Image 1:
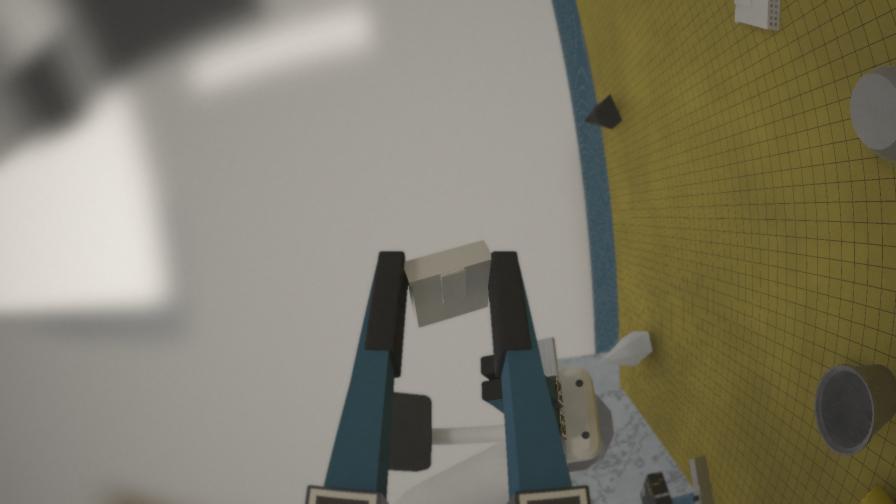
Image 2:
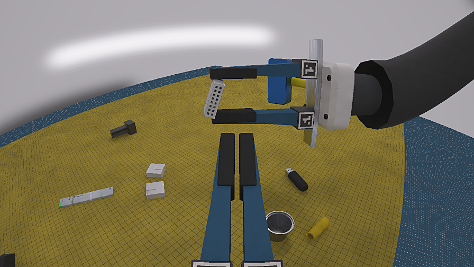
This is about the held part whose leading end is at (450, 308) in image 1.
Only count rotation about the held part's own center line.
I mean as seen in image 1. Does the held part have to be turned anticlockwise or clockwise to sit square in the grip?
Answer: Clockwise
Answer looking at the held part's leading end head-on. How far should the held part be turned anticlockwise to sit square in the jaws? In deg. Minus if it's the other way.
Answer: 19.0
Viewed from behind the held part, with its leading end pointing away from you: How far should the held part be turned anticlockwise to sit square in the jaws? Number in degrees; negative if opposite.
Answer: -19.0
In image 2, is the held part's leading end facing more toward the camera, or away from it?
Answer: Toward
